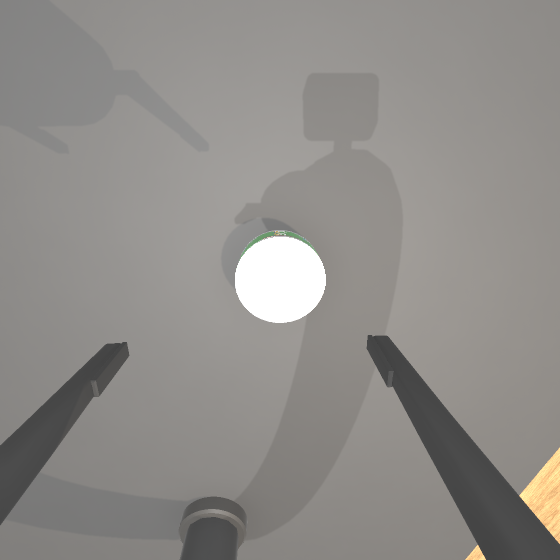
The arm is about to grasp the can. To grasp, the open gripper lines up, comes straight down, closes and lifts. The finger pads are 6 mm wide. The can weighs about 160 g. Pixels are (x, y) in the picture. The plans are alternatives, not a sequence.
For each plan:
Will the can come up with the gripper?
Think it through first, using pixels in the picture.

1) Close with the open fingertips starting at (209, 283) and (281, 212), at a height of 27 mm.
Way in: clear.
The fingers overlap it by 8 mm from their tips.
They only catch its edge, so the first finger pushes it aside.
Answer: No.

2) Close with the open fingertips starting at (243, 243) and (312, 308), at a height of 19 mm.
Way in: clear.
The fingers overlap it by 16 mm from their tips.
Width at the pads: 84 mm
Once gripped, the pads press on it head-on.
Weight: about 160 g
Center of mass: (279, 276), 1 mm horizontally from the middle of where it's gripped
The pads can hold that.
Answer: Yes.
